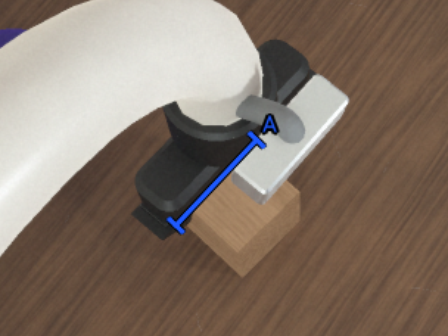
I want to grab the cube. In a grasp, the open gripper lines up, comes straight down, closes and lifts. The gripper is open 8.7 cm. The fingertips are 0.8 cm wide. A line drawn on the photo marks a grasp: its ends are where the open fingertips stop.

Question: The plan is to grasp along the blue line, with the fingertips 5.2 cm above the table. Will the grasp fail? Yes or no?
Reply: No
